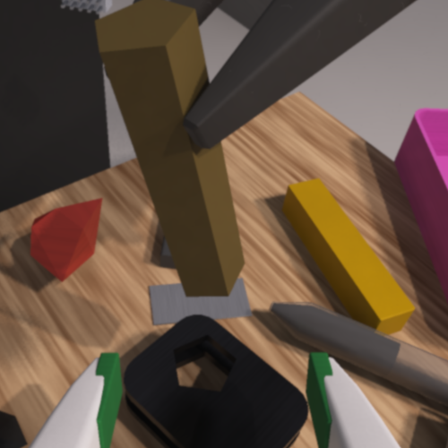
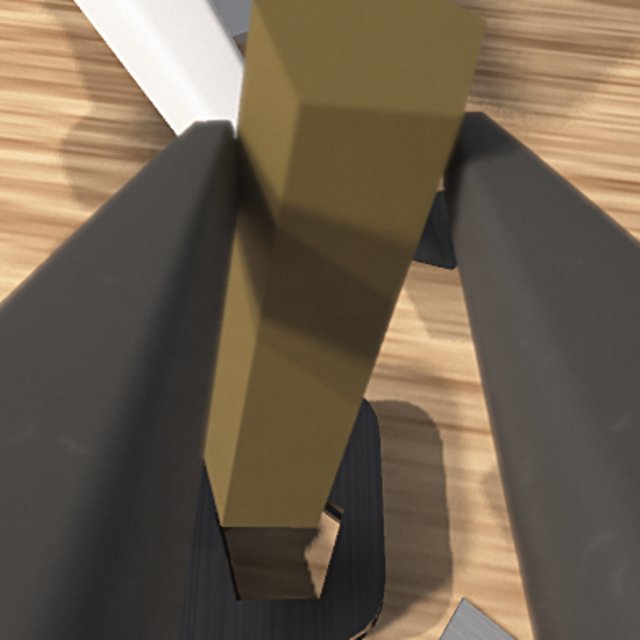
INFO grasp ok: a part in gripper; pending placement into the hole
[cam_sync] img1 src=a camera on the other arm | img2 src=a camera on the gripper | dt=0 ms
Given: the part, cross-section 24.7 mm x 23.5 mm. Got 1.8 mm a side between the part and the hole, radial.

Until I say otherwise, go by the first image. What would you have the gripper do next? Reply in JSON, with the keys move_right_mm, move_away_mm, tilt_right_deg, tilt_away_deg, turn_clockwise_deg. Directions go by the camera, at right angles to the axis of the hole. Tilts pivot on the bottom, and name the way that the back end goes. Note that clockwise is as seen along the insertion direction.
{"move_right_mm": 2.4, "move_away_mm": -1.9, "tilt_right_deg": 14, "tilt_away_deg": 2, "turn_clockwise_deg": 1}
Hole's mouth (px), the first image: x=203, y=363
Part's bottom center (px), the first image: x=210, y=272
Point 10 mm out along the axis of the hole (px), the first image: x=205, y=352
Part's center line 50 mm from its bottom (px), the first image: x=181, y=170
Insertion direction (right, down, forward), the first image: [-0.08, 0.63, 0.77]
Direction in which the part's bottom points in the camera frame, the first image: [0.17, 0.62, 0.76]
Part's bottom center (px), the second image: x=270, y=460
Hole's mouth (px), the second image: x=278, y=535
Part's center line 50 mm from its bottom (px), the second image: x=312, y=292
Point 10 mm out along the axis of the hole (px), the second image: x=275, y=525
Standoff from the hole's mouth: 62.8 mm
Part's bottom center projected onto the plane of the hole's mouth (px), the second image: x=292, y=535
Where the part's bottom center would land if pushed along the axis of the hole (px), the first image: x=198, y=358
